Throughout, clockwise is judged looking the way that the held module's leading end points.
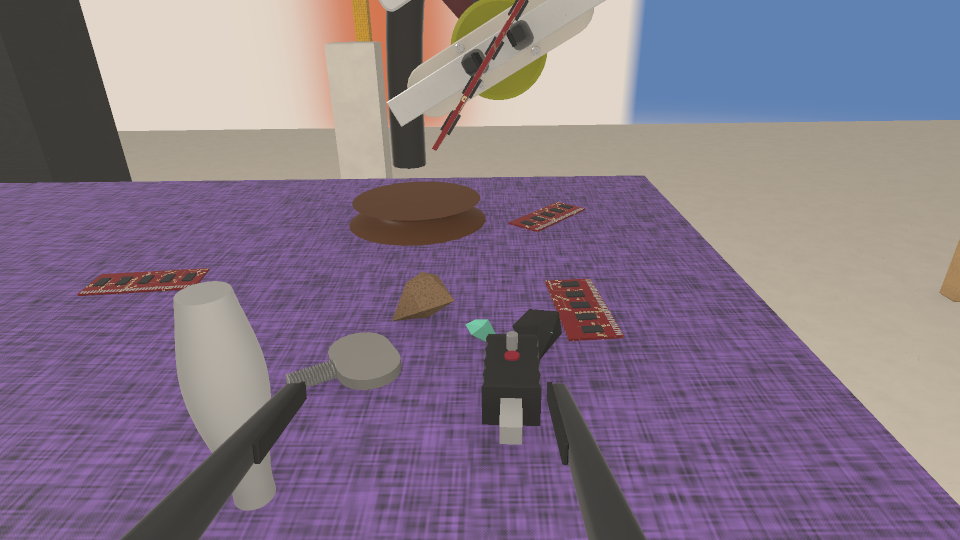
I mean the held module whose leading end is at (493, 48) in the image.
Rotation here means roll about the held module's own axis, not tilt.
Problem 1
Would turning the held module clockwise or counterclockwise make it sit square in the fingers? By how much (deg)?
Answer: Counterclockwise, 27.5 degrees

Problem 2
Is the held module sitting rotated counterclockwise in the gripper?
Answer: No

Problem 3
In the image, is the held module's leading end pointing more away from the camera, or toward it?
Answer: Toward
